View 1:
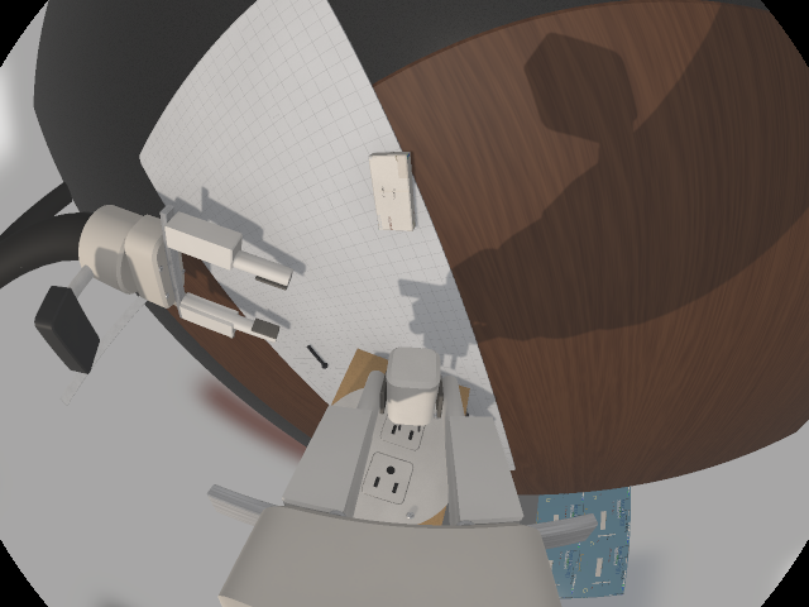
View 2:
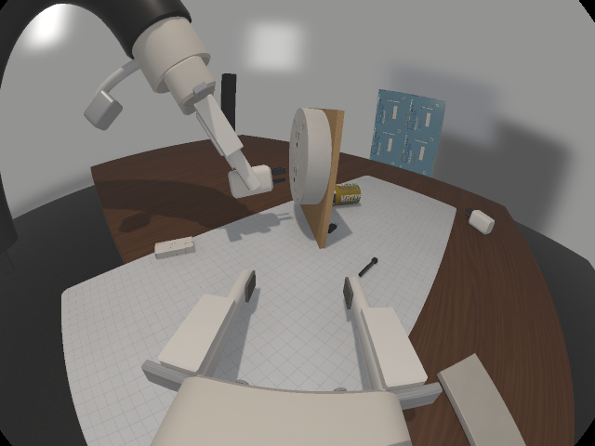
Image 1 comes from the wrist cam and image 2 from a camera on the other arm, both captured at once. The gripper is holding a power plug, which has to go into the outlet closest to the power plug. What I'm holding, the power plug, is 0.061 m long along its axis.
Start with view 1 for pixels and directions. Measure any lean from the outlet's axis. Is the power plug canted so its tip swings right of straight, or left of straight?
Right
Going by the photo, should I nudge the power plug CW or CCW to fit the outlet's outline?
Nudge it 10° CW.
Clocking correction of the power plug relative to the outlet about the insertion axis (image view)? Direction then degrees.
CW 10 deg
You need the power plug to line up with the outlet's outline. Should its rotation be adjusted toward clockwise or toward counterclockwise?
It should be adjusted toward clockwise.
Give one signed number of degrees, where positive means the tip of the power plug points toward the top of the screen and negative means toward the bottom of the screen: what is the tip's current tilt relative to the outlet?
-10
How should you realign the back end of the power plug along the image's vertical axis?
Tilt it down
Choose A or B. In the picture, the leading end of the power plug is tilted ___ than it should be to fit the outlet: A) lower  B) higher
A
